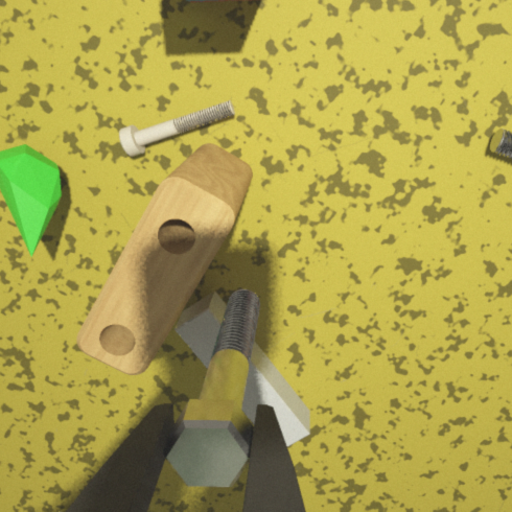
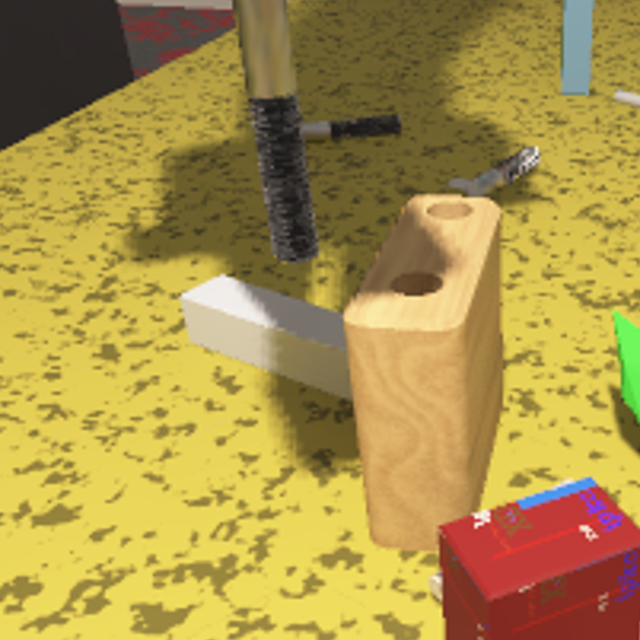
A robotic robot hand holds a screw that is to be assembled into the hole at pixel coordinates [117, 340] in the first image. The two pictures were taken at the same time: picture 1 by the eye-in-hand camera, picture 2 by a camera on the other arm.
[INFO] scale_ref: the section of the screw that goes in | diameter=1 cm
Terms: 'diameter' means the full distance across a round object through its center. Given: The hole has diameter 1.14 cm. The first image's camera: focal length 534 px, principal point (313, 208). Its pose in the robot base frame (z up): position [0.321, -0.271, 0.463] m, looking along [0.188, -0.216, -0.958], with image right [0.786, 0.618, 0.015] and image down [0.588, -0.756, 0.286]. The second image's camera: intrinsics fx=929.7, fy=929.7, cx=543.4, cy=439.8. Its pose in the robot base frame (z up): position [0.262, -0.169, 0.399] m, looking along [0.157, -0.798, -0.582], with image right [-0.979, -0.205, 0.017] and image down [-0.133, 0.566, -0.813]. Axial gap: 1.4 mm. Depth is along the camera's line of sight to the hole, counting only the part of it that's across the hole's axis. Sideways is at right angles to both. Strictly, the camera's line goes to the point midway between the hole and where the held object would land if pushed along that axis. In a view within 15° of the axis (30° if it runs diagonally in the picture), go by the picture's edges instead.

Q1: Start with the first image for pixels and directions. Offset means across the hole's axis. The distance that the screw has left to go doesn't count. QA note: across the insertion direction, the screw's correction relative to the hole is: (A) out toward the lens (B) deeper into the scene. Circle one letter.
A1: B

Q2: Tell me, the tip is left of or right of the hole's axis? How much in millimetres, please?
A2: right, 31 mm

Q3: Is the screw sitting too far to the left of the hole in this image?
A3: No
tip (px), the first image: (244, 302)
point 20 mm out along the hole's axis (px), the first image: (93, 377)
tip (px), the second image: (296, 254)
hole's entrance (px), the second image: (450, 210)
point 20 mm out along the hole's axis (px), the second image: (446, 128)
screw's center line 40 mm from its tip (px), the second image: (268, 62)
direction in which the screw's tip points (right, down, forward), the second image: [-0.02, 0.81, 0.58]
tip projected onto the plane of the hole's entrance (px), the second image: (297, 260)
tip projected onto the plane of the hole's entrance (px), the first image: (244, 300)

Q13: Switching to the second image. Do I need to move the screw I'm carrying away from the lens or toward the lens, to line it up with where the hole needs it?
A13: I need to move it away from the lens.

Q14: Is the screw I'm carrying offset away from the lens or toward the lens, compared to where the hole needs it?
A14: It's offset toward the lens.
